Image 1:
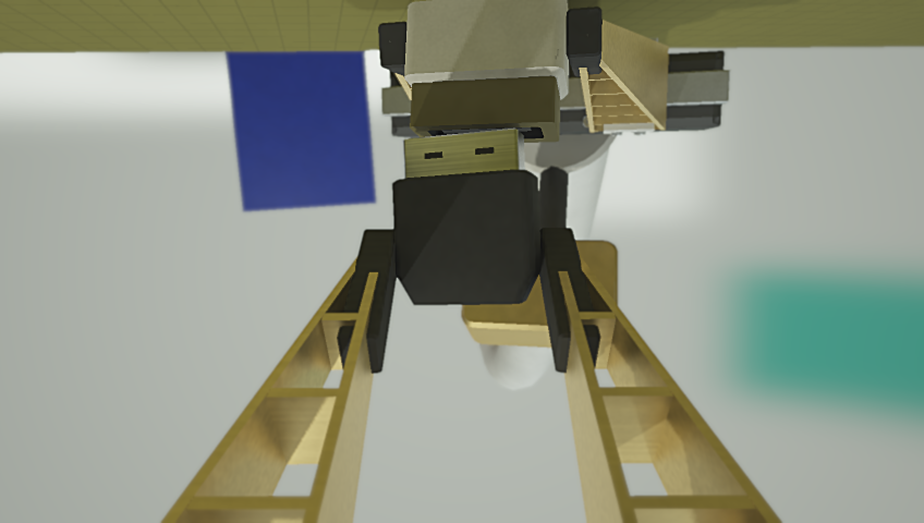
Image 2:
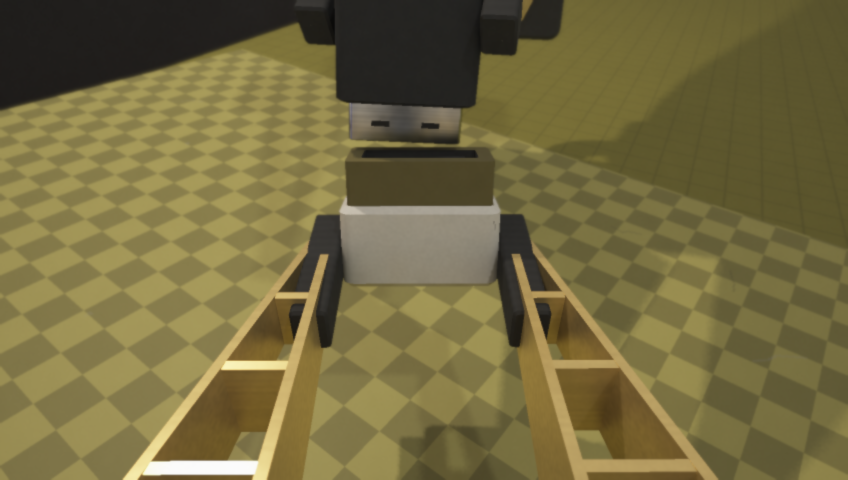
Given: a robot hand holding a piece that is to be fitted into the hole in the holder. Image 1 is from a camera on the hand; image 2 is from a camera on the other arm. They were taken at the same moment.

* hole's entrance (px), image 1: (486, 134)

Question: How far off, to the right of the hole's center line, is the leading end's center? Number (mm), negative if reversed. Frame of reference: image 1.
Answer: -4.5
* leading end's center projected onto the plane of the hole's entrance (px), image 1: (463, 126)

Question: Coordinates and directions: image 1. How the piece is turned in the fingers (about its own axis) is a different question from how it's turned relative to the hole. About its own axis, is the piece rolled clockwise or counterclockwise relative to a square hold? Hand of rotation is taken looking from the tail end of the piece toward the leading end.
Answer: counterclockwise
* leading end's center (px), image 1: (463, 137)
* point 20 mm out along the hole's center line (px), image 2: (419, 47)
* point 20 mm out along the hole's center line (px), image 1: (482, 233)

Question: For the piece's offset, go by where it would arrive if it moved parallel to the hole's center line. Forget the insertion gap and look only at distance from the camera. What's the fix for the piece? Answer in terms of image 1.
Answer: Move it away from the camera.

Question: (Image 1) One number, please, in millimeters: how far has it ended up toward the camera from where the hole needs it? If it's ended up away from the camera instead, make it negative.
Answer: +5.1 mm
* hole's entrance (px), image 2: (420, 153)

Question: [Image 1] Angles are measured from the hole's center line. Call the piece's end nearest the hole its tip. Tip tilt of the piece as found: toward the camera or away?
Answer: As found, the tip is tilted 5° toward the camera.

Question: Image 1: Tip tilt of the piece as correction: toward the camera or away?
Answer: As correction, the tip should be tilted 5° away from the camera.
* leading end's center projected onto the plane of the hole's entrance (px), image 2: (404, 147)
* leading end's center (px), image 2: (404, 137)

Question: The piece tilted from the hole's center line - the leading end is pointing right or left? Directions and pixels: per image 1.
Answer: left
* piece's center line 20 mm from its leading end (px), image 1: (467, 240)
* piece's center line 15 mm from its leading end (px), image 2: (407, 62)
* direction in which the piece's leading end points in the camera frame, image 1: [-0.04, -1.00, -0.01]
